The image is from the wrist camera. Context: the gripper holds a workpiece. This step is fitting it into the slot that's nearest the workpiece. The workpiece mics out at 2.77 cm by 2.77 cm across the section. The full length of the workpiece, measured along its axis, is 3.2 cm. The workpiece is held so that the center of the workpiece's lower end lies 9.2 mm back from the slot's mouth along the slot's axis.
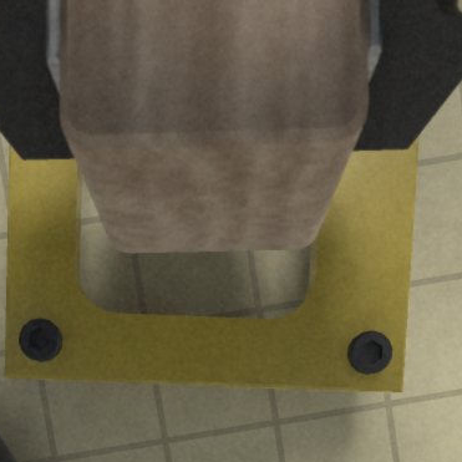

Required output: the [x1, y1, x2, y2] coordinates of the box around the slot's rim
[73, 61, 326, 320]

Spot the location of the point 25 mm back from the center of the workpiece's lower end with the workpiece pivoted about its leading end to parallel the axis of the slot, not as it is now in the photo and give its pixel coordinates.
[224, 58]

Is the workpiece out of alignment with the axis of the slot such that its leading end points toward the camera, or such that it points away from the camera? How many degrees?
Toward, 5 deg

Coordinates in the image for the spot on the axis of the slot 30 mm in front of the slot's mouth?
[207, 106]

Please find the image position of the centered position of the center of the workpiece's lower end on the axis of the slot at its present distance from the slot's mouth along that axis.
[200, 171]

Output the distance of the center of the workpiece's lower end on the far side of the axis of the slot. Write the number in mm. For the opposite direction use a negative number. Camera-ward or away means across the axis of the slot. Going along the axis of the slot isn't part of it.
+3

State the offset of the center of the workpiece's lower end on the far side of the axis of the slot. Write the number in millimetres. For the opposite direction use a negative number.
+3

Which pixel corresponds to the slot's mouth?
[198, 192]

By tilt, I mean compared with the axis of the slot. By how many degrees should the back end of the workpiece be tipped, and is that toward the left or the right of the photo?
4°, toward the right.

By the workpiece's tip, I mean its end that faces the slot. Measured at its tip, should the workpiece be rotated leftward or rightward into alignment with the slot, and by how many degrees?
Leftward, 4°

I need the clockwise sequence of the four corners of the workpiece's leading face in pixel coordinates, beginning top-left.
[114, 54], [311, 47], [311, 245], [114, 249]

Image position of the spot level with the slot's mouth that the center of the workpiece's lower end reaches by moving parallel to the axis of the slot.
[208, 171]

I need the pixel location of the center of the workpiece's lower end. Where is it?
[212, 149]

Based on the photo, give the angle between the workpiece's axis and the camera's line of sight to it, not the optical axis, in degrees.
24 deg

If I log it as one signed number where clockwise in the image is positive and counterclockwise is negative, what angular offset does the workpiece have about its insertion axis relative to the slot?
-2°

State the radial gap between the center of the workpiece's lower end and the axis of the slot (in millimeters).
3 mm
